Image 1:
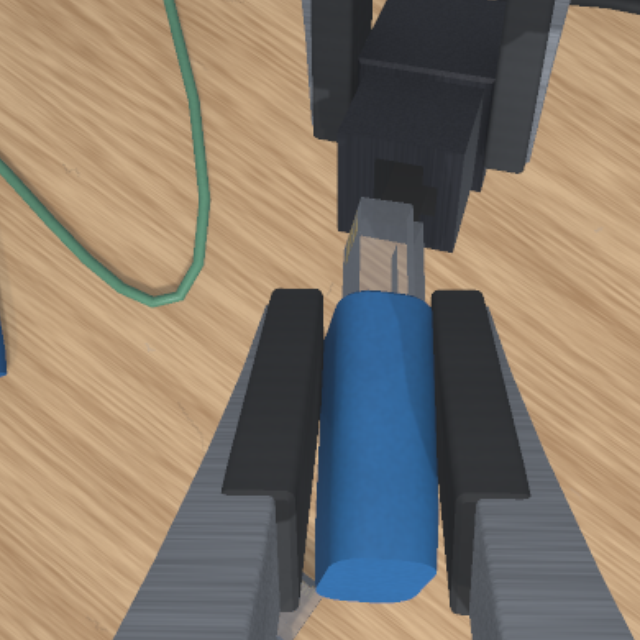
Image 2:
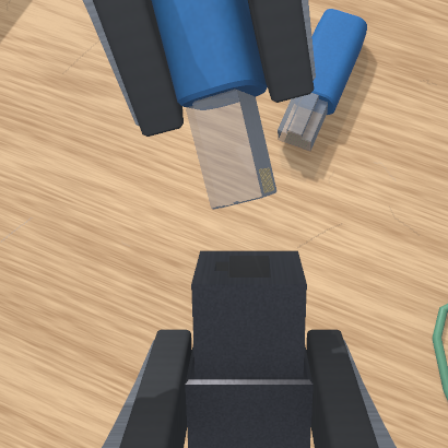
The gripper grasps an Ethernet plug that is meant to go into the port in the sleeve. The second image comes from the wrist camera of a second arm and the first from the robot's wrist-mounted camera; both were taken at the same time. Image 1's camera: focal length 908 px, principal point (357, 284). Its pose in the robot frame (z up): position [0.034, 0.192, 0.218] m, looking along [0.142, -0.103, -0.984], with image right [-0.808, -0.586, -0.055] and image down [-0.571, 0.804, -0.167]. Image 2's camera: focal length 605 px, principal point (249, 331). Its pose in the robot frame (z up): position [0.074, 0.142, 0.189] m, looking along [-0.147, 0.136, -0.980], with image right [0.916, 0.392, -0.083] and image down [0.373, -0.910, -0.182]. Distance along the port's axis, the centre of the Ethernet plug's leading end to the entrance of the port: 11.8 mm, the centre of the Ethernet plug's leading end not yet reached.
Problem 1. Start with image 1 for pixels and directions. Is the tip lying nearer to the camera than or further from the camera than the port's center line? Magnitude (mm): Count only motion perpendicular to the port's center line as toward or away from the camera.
Nearer, 4 mm
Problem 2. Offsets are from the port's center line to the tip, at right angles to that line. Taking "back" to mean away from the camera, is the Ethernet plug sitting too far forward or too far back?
too far forward
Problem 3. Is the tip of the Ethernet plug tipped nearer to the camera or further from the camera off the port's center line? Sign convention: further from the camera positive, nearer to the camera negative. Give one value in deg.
-7
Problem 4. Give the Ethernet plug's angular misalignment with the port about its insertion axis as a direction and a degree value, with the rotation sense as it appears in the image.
clockwise 12 deg
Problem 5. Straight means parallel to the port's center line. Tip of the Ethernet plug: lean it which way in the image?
Right
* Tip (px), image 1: (377, 227)
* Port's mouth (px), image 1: (397, 195)
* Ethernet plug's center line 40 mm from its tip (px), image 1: (374, 529)
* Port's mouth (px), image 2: (249, 266)
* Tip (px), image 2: (249, 200)
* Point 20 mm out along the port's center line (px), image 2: (249, 140)
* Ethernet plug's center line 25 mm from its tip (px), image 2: (207, 26)
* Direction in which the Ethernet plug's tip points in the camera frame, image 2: [0.24, 0.94, 0.22]
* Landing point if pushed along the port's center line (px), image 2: (249, 274)
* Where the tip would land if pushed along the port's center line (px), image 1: (397, 171)
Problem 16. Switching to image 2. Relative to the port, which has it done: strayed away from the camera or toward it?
toward
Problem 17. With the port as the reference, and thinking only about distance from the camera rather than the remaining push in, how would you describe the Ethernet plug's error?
Closer to the camera than the target
